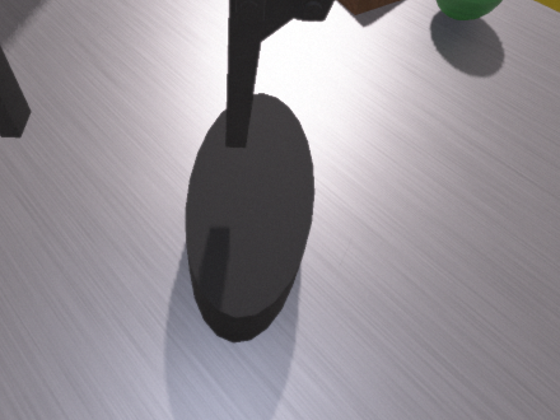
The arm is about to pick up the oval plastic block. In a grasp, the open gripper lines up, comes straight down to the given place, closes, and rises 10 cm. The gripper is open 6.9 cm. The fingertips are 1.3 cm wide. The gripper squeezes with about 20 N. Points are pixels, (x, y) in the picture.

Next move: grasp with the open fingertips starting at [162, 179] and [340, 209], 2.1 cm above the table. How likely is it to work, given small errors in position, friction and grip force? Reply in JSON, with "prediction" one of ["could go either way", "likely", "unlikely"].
{"prediction": "likely"}
